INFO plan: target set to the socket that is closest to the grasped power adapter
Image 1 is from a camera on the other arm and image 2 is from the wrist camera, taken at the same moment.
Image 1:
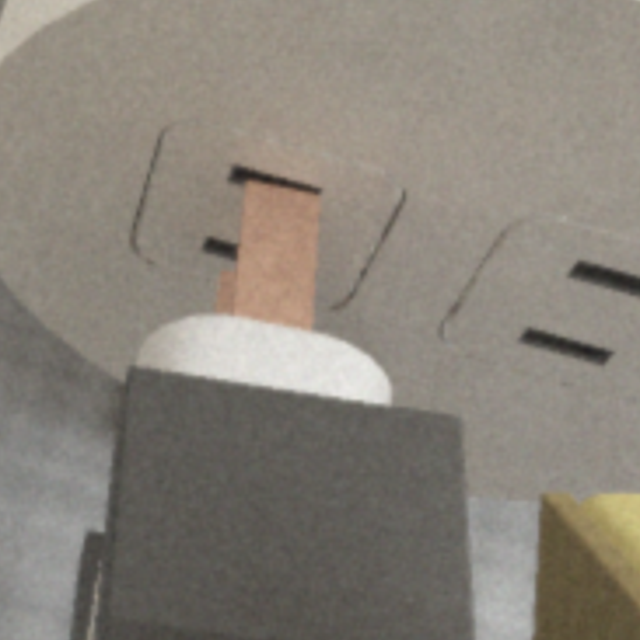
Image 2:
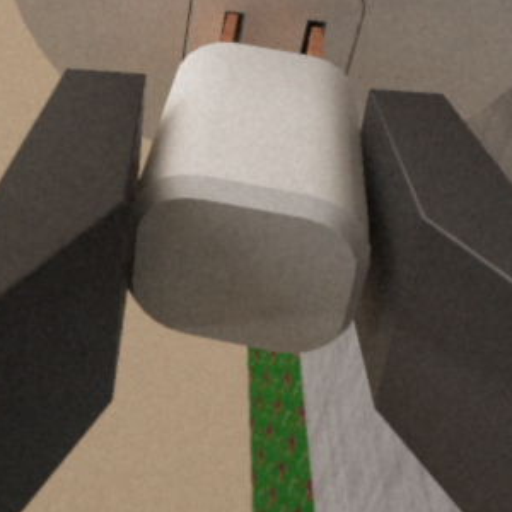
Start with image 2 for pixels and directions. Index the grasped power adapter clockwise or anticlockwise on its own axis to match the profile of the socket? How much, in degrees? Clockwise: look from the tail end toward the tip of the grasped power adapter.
clockwise, 2°

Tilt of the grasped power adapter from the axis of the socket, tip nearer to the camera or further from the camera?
further

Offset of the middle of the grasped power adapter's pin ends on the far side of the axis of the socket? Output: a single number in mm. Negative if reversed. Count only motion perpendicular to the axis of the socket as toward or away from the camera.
-1

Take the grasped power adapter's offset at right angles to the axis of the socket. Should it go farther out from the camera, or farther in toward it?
Farther out from the camera, 1 mm.
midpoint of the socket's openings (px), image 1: [258, 221]
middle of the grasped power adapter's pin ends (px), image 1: [268, 235]
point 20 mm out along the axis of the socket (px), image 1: [215, 419]
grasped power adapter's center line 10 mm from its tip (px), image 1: [259, 325]
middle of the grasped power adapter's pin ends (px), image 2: [272, 37]
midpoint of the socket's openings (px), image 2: [272, 37]
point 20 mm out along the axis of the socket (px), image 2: [283, 135]
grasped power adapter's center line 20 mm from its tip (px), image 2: [260, 124]
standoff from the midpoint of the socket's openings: 1 mm
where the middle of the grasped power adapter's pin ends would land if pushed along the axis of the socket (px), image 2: [271, 31]
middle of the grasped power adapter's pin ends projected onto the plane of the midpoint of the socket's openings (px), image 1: [270, 223]
